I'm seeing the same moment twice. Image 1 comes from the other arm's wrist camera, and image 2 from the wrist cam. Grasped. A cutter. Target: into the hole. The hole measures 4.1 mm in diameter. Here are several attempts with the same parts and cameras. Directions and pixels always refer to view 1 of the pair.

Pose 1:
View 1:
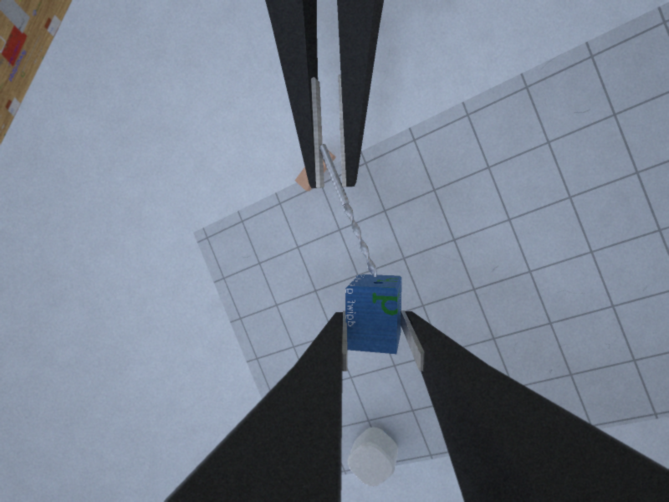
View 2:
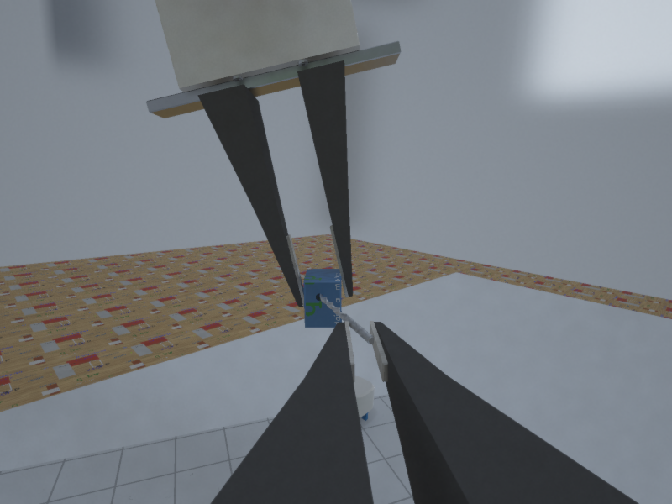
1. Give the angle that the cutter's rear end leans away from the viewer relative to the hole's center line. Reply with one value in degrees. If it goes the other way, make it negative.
4

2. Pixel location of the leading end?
(375, 276)

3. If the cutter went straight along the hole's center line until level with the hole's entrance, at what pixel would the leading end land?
(375, 283)

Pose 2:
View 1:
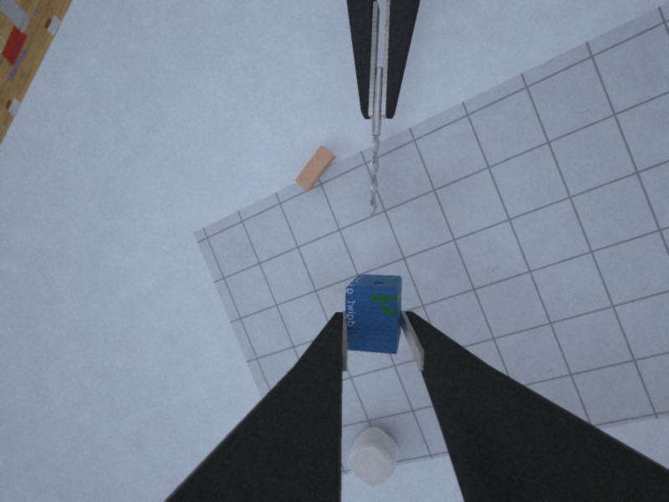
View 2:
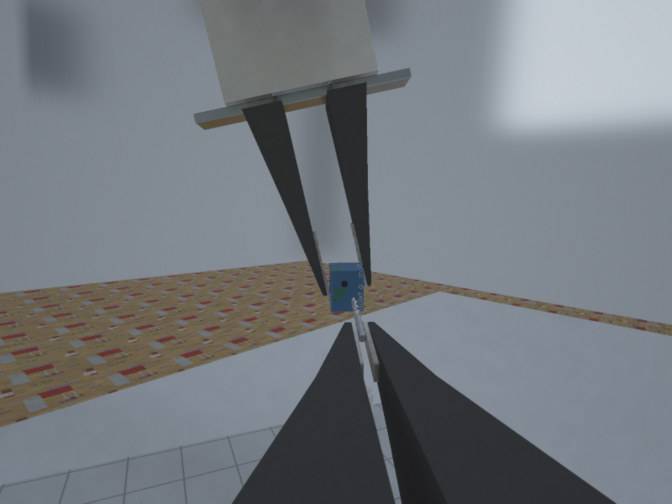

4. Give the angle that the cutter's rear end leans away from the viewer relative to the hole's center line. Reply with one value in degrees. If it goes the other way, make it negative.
0

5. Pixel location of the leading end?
(372, 215)

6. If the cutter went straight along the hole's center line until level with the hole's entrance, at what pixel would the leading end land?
(372, 280)

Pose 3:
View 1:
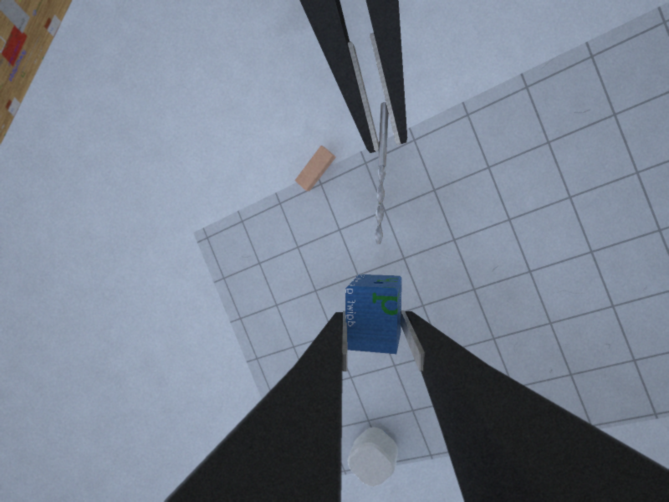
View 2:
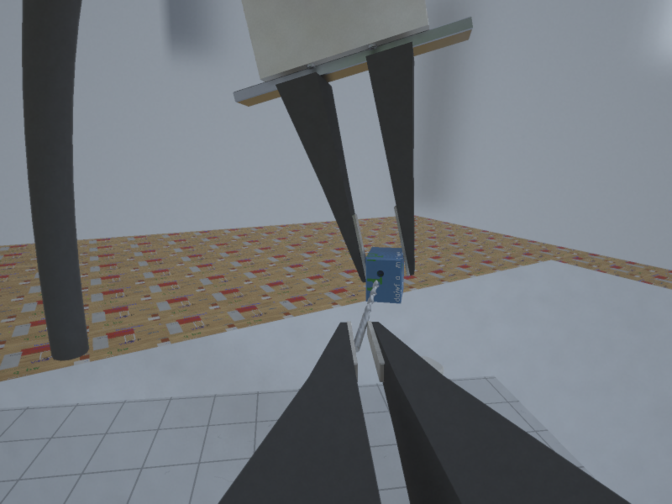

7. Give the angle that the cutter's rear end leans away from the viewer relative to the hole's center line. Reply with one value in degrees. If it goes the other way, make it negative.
8

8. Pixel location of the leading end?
(378, 244)

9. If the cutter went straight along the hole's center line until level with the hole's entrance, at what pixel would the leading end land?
(378, 282)

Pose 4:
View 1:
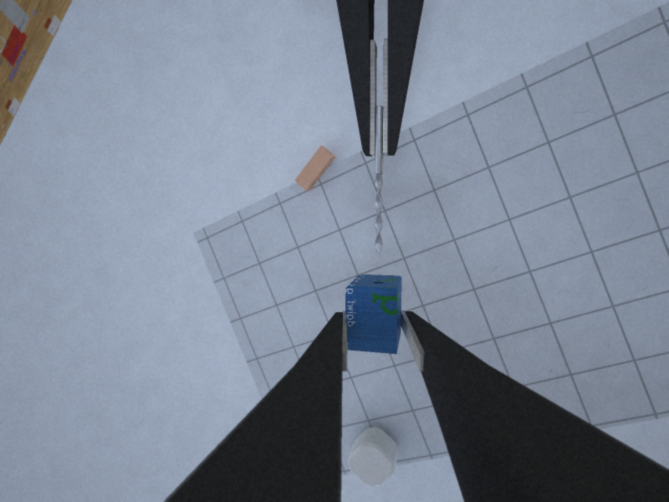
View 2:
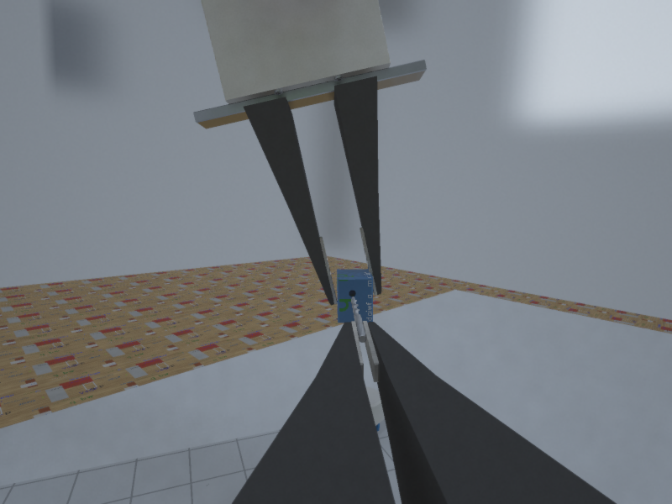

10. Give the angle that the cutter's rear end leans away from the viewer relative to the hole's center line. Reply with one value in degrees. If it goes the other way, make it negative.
0

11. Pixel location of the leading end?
(378, 253)

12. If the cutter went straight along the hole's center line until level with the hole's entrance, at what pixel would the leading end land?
(378, 282)
